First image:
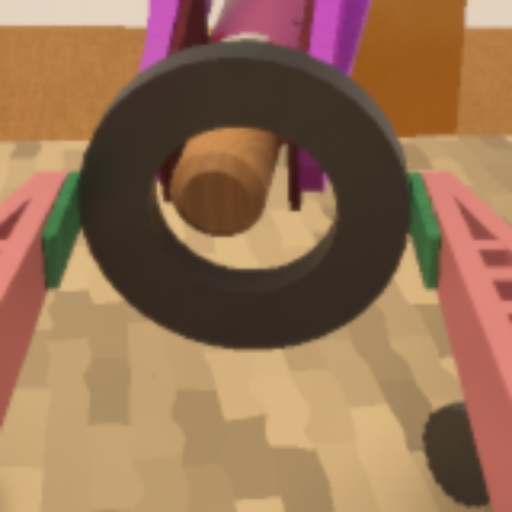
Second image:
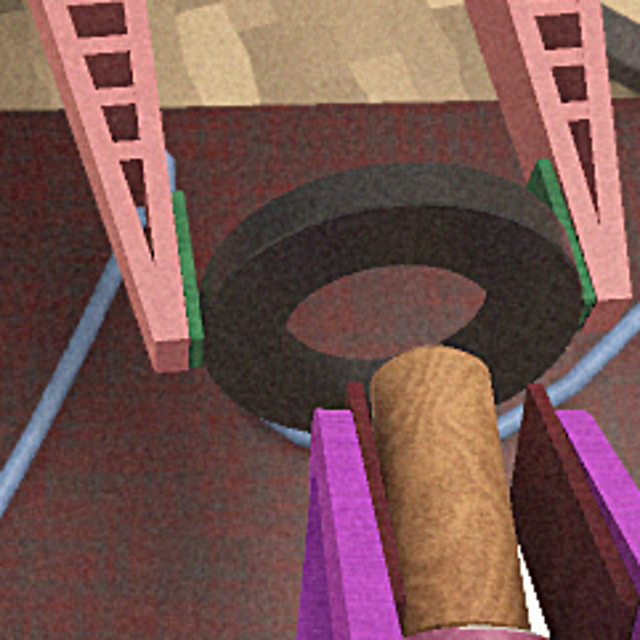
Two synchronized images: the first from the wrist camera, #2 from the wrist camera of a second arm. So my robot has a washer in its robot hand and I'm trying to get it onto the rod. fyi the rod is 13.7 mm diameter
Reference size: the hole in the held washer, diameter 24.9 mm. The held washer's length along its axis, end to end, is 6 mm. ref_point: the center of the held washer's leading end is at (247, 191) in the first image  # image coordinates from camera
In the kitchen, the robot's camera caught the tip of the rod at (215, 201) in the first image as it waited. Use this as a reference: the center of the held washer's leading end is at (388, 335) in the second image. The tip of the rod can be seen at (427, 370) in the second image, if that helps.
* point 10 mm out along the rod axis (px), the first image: (203, 238)
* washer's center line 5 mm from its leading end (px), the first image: (243, 209)
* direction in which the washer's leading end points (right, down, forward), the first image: [0.09, -0.45, 0.89]
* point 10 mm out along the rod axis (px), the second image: (419, 305)
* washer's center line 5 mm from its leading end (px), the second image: (383, 303)
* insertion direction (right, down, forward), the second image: [-0.03, 0.81, -0.59]
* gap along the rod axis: 2.5 mm
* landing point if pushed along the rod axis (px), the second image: (390, 352)
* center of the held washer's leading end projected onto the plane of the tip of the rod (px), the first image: (249, 182)

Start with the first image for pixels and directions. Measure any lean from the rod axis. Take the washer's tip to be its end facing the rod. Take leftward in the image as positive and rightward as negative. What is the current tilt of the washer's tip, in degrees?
2°

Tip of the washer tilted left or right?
Left

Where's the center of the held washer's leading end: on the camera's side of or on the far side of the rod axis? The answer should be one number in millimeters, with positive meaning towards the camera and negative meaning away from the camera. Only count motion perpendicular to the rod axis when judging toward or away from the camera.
4.5

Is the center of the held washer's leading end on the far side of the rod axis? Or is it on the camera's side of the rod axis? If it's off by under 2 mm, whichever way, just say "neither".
camera's side

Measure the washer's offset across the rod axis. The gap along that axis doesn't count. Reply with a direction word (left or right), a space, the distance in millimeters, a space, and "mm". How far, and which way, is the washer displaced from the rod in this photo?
right 3.7 mm

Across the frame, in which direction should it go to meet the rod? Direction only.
left

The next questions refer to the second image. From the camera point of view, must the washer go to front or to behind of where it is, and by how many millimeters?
To behind, 4.2 mm

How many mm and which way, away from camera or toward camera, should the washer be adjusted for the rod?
4.2 mm away from the camera.
